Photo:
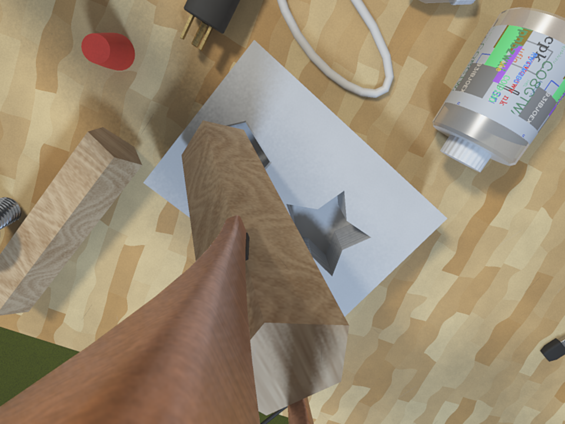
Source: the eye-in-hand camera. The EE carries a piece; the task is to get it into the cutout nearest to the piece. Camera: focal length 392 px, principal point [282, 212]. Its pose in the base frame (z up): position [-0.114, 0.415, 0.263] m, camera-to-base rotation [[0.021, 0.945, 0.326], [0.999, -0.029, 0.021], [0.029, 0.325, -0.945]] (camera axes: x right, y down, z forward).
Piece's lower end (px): [216, 151]
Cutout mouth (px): [231, 159]
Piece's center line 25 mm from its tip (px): [222, 169]
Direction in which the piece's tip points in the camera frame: [-0.26, -0.51, 0.82]
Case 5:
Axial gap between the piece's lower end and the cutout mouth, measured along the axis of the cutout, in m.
Can't tell exactly from nearly end-on: probably 0.0000 to 0.0150 m. A side view would help.
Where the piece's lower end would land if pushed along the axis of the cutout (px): [218, 149]
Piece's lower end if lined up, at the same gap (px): [230, 161]
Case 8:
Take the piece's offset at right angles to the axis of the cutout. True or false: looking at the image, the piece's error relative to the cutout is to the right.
False
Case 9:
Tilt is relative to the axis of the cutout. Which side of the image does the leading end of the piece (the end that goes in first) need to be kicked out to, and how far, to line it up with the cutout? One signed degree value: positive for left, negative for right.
-13.7°
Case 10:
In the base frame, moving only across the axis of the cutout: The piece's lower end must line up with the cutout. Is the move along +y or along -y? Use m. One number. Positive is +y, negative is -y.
0.0074
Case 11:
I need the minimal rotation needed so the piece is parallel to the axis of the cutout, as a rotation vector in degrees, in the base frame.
[14, -13, 0]
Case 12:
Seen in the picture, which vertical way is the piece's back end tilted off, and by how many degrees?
Down, 12.6°
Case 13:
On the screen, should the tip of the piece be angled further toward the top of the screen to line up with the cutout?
No
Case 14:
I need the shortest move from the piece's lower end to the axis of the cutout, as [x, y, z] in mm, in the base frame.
[5.8, 7.4, 0.0]
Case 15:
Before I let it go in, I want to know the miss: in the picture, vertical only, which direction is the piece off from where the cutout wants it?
Up
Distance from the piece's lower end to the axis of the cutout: 0.0094 m
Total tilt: 18.8 degrees
